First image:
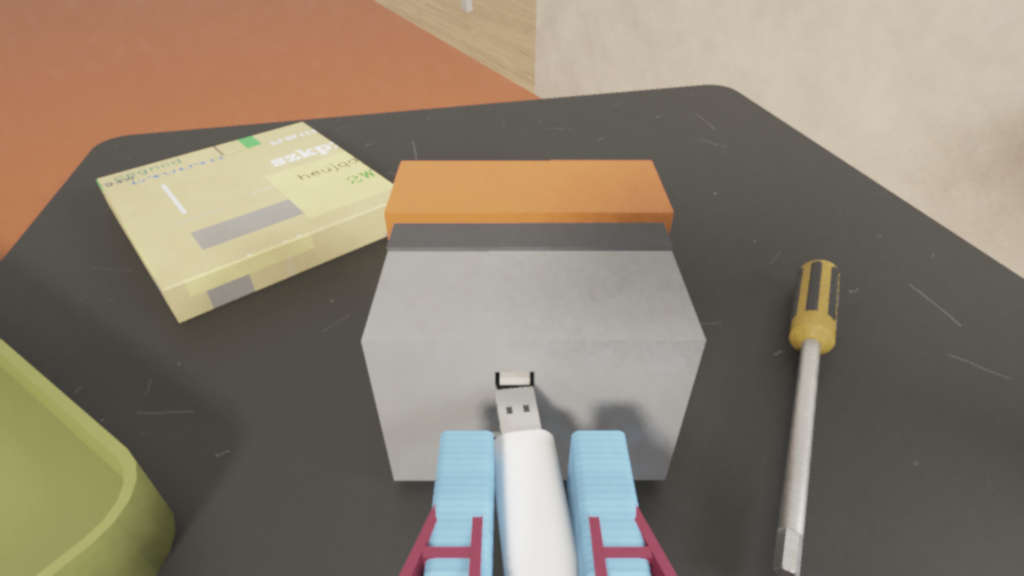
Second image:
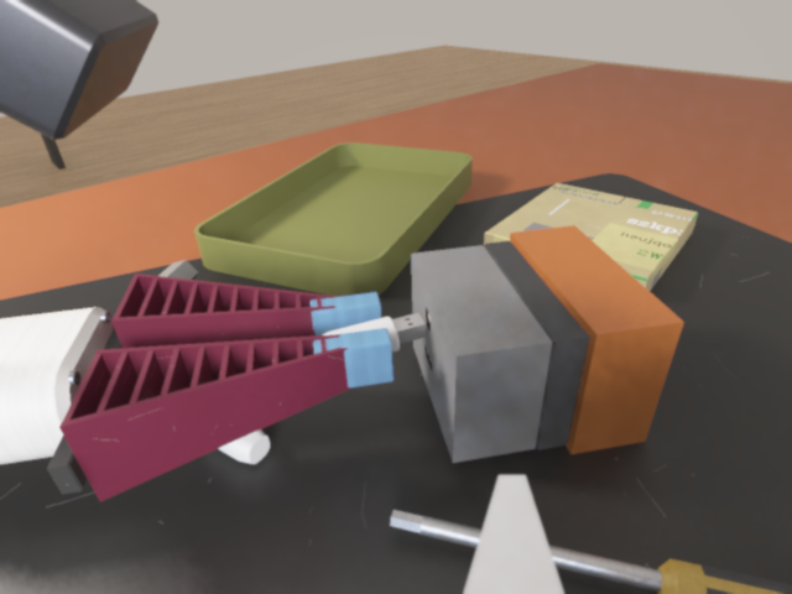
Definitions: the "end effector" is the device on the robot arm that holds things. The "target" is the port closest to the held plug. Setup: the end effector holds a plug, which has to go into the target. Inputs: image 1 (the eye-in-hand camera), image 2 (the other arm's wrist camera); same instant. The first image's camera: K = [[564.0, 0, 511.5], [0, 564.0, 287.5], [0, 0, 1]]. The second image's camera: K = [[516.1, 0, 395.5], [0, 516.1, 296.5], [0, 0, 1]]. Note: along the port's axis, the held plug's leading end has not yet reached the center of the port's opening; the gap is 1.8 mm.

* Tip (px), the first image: (514, 397)
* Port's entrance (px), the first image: (514, 384)
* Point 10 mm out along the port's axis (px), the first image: (514, 421)
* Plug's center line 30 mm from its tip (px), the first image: (535, 533)
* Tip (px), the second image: (423, 325)
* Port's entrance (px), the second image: (428, 320)
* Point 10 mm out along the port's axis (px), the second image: (402, 323)
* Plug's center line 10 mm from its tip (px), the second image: (399, 332)
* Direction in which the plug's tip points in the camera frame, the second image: [0.95, -0.24, 0.20]
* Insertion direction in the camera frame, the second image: [0.98, -0.13, 0.13]
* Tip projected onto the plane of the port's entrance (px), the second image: (428, 324)
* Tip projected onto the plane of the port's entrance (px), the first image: (514, 391)

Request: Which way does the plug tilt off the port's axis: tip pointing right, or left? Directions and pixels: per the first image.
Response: Left

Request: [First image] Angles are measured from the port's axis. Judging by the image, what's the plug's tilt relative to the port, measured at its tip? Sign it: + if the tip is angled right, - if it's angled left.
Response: -7°

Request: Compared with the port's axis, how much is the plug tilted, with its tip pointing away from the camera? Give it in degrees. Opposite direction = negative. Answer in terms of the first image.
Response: -3

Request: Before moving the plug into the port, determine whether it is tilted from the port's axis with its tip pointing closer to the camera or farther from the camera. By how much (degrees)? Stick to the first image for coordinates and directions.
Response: Closer, 3°

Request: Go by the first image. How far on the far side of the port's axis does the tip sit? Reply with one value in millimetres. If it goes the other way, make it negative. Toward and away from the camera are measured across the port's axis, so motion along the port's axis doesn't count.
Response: 2.4

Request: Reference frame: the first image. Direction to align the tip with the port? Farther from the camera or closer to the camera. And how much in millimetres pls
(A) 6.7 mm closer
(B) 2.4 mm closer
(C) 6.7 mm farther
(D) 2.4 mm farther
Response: B

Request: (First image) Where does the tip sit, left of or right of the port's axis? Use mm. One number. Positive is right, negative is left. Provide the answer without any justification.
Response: -0.1

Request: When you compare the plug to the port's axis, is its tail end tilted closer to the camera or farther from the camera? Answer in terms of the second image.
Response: Closer

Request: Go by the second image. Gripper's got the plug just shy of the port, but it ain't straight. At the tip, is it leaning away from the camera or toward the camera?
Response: Away
